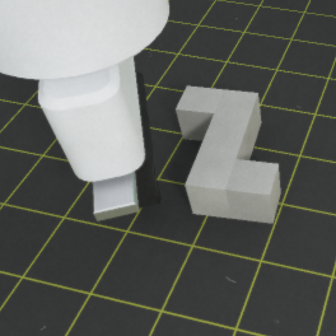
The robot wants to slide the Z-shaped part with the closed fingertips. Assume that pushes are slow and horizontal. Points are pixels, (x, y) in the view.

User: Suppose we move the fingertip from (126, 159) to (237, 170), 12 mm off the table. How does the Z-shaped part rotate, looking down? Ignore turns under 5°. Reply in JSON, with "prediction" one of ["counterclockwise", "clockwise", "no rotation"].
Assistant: {"prediction": "counterclockwise"}
